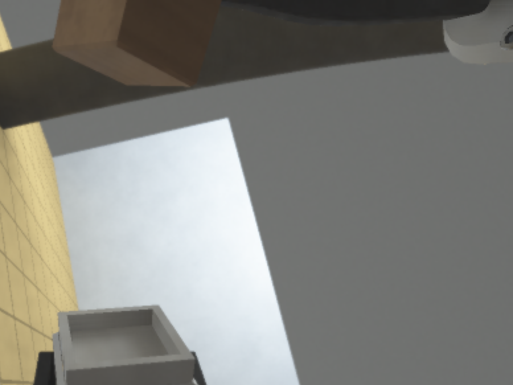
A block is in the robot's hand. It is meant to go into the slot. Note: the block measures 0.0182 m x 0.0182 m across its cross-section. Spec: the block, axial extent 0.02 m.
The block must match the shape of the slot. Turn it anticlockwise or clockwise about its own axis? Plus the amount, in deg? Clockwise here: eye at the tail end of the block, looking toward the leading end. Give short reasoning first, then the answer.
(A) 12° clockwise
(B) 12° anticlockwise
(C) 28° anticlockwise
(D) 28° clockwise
Across its leading end, its midline runs from (83, 49) to (156, 85)
Matched to the slot, that would run from (74, 53) to (167, 84)
So it's rolled about 28° anticlockwise
Answer: D
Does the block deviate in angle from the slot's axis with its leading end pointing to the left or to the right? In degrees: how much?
15° left
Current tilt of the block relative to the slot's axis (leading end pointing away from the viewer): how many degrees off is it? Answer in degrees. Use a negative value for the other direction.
-8
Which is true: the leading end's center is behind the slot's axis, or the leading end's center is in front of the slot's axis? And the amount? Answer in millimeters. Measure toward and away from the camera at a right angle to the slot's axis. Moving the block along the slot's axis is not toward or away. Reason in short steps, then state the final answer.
Leading end at (122, 69), slot at (118, 332)
Gap along the axis ≈ 45.7 mm
Pushed straight in, it lands at (118, 307)
Its miss has a component of 24.8 px away from the viewer
Scale that way ≈ 2.16 px/mm
Offset = 24.8 / 2.16 = 11.5 mm
Answer: 11.5 mm behind
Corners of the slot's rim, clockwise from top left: (66, 315), (152, 308), (181, 354), (75, 363)
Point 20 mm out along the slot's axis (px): (120, 233)
